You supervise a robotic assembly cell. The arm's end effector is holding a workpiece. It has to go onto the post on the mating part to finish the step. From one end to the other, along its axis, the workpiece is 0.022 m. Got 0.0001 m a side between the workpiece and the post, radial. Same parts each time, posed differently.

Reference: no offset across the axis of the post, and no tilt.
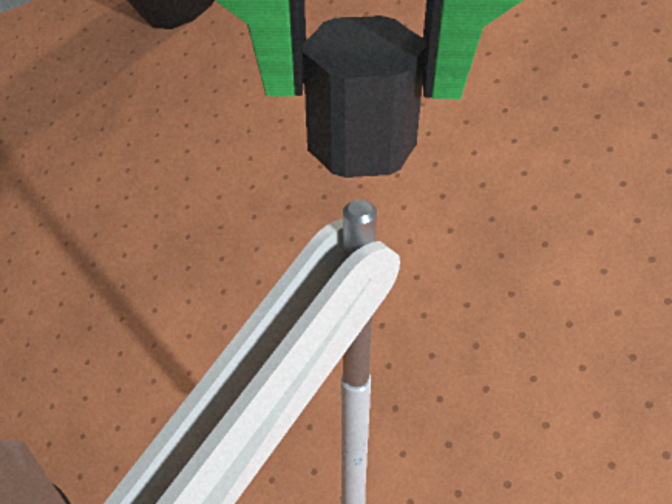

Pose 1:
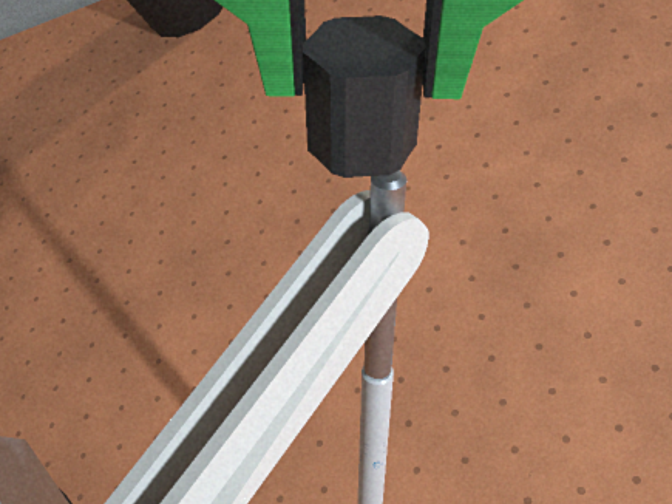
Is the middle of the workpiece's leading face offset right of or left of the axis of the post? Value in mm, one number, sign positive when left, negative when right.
5.7
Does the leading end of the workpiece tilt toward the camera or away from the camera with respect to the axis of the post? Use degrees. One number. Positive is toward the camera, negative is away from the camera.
-3
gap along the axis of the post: 7.1 mm

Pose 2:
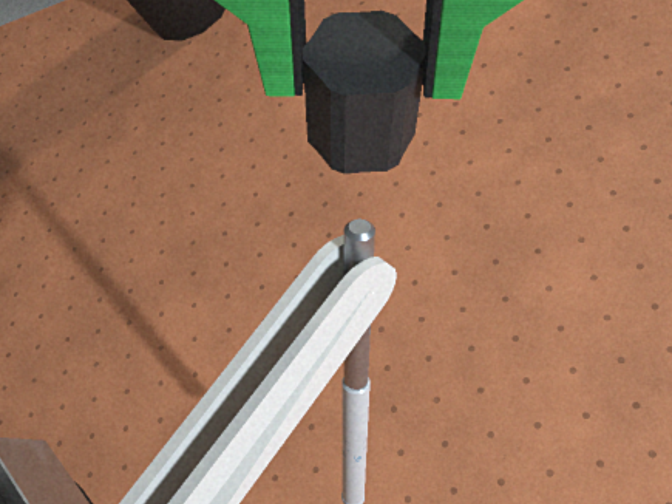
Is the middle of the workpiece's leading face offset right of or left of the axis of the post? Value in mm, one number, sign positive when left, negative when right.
0.2
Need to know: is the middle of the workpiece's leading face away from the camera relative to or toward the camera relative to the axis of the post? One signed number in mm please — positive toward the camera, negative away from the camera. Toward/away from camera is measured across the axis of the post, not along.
4.3
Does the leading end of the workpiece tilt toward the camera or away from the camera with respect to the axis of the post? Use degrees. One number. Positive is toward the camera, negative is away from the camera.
-12
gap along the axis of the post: 30.2 mm
